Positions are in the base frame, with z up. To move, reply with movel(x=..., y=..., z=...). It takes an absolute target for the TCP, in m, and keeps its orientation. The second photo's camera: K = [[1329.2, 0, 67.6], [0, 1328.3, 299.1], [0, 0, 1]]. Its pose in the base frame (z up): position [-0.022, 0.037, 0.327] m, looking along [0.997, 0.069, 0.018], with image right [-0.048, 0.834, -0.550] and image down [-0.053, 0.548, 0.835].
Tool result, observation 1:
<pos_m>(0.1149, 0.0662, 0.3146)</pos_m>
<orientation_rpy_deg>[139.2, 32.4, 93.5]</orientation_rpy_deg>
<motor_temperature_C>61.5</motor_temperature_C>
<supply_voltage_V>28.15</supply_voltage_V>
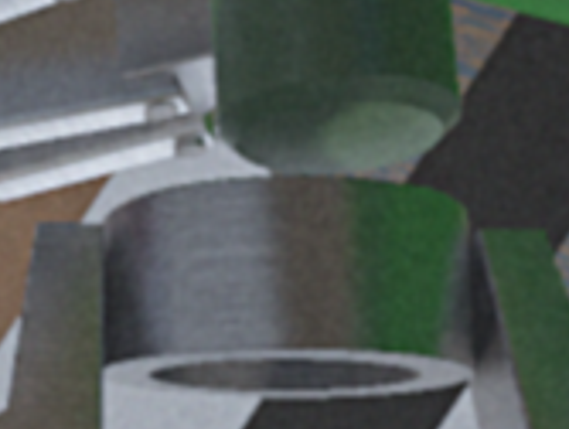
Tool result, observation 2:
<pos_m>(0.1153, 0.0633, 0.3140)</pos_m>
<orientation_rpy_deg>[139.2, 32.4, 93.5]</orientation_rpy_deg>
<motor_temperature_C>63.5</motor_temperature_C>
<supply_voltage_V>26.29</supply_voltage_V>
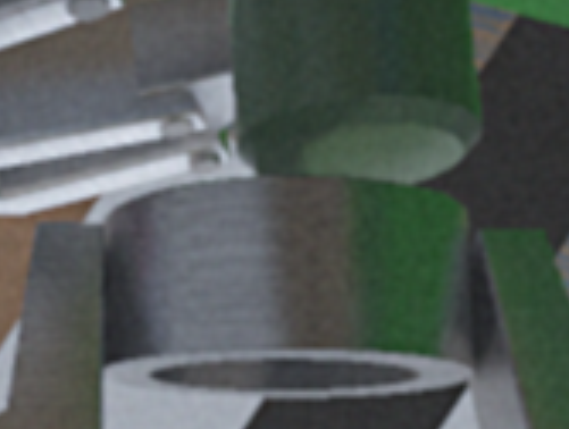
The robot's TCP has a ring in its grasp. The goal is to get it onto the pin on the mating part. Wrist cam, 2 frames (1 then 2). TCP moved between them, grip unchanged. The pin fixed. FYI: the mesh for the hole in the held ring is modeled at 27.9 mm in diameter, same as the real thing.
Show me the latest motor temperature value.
63.5 C
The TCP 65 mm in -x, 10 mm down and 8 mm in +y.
movel(x=0.0503, y=0.0713, z=0.3040)
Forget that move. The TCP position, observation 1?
(0.1149, 0.0662, 0.3146)
